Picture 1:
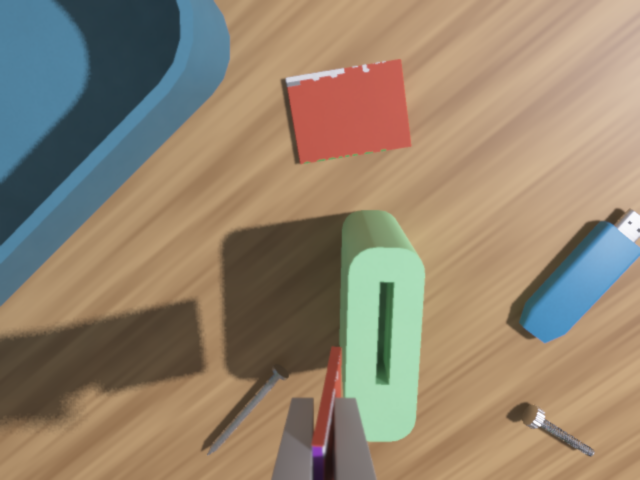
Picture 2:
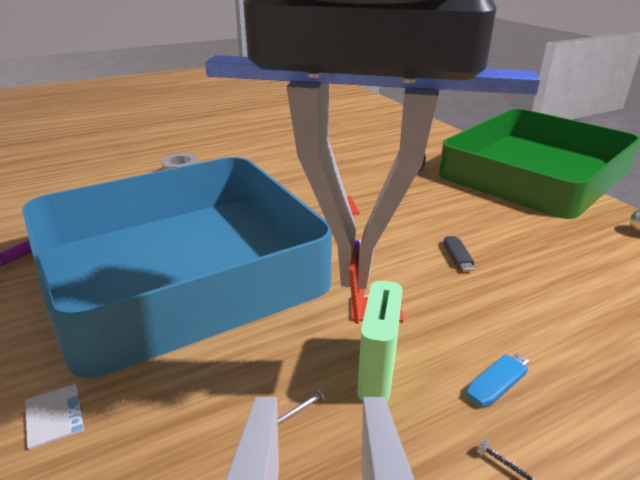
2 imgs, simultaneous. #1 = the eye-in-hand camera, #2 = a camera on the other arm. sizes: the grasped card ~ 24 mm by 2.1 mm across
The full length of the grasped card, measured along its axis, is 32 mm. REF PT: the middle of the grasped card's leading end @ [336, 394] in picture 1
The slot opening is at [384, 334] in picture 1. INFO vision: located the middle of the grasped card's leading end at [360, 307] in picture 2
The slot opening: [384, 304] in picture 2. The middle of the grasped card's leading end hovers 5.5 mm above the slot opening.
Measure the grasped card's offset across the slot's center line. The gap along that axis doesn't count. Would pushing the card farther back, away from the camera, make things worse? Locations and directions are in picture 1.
Yes
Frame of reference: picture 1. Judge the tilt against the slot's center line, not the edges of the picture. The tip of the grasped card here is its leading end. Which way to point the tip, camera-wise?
Away from the camera.
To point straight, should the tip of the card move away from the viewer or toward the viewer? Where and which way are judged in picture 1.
away
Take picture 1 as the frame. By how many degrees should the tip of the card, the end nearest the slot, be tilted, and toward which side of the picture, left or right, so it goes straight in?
7° to the left
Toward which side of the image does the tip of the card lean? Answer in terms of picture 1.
Right
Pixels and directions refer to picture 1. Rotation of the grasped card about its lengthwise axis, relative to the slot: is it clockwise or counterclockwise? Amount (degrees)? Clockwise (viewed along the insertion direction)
counterclockwise, 1°
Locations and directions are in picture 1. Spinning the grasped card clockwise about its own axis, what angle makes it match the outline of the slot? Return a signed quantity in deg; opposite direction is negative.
1
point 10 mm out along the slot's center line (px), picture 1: [390, 354]
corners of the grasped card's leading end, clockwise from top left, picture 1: [331, 346], [341, 346], [340, 440], [331, 439]
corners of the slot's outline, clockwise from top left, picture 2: [383, 289], [389, 290], [384, 320], [377, 319]
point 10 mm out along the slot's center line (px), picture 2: [385, 288]
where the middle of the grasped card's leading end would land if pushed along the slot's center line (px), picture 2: [359, 315]
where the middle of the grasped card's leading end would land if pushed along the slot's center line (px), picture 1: [335, 382]
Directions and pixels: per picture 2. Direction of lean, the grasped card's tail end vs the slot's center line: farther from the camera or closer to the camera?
closer
